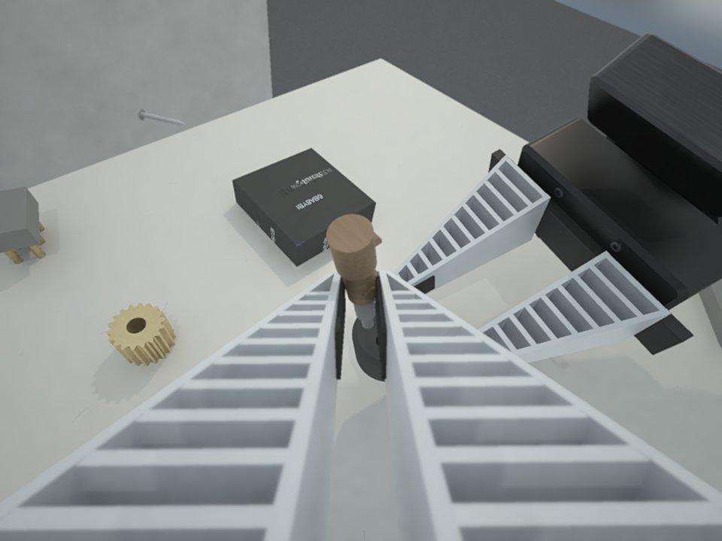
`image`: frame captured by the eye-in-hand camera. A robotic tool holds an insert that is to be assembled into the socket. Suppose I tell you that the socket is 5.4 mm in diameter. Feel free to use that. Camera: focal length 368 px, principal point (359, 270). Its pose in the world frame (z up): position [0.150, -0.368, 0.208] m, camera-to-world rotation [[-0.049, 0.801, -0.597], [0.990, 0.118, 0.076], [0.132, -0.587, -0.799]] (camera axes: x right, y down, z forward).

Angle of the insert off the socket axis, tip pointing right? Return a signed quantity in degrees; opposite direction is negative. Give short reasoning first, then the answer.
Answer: Tip at (368, 324)
50 mm back along its center line: (354, 255)
If it were straight, that would be at (361, 255)
The difference has a component of 7.0 px left
At about 3.43 px/mm, that's 7.0 / 3.43 = 2.0 mm
Its back end leans asin(2.0 / 50) = 2° that way, so its tip points right
Final answer: 2
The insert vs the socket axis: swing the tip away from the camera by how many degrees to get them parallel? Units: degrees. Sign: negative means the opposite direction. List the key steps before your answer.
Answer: If it were straight, the insert would be seen about 24° from end-on
It's seen about 24° from end-on
Its back end leans 24 - 24 = 0°
Final answer: 0
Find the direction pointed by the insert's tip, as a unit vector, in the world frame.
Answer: [-0.09, 0.22, -0.97]
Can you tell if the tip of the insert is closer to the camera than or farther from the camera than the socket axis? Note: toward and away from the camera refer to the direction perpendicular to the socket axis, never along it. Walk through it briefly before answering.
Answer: Tip at (368, 324), socket at (381, 340)
Gap along the axis ≈ 9.6 mm
Pushed straight in, it lands at (369, 333)
Its miss has a component of 8.0 px farther from the camera
Scale that way ≈ 2.22 px/mm
Offset = 8.0 / 2.22 = 3.6 mm
Final answer: farther
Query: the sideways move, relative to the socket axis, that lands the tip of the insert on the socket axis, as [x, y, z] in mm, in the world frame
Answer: [3.2, 5.5, 0.7]
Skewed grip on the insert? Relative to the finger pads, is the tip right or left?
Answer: right
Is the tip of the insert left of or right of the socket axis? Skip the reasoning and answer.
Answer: left
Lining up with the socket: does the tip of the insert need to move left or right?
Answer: right
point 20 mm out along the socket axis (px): (381, 321)
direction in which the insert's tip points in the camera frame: [0.10, 0.52, 0.85]
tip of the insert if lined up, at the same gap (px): (381, 331)
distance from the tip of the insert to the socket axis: 6.4 mm
